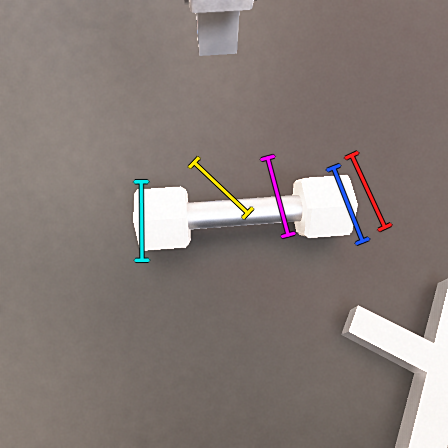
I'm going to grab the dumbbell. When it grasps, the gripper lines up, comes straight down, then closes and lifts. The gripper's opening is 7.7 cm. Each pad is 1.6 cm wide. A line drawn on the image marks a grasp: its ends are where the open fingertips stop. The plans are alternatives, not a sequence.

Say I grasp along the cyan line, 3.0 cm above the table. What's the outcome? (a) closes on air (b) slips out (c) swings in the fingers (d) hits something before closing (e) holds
b

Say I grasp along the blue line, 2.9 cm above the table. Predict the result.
It slips out of the fingers as they lift.

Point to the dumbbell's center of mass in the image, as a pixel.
(243, 212)
